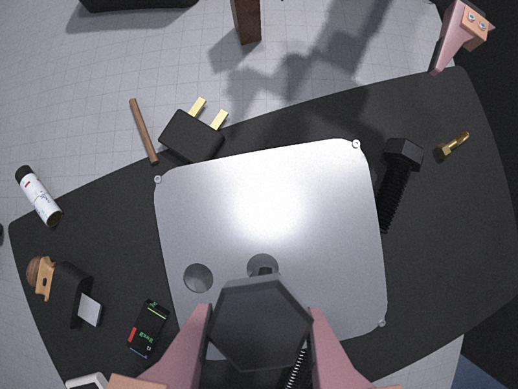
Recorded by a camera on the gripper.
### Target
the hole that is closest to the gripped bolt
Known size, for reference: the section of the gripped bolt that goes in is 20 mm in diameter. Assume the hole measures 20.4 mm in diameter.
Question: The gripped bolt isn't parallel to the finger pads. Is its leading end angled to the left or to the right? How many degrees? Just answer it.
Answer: 2° right
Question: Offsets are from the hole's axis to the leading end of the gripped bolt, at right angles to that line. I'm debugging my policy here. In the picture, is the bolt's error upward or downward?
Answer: Downward
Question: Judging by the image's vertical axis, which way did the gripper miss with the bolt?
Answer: Down
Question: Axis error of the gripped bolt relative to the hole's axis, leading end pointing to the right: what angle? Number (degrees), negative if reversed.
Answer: 1
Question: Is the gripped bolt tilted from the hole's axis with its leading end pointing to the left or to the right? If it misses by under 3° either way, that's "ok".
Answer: ok
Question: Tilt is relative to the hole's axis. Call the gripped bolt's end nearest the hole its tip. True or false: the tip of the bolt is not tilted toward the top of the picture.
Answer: True
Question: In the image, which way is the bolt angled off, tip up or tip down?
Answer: Tip down
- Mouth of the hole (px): (262, 269)
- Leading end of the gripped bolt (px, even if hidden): (265, 283)
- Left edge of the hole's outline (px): (246, 268)
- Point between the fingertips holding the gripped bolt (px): (259, 311)
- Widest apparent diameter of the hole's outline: 32 px
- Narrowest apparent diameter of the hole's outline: 31 px
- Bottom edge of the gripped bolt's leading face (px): (265, 298)
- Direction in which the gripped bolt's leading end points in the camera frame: [0.06, 0.09, 0.99]
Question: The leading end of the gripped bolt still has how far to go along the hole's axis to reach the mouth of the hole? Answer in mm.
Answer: Can't tell exactly when looking along the axis: roughly 13 to 32 mm. A side view would settle it.
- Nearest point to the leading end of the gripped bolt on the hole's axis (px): (262, 276)
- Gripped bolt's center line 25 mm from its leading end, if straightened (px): (265, 296)
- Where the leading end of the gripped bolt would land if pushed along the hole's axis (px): (265, 275)
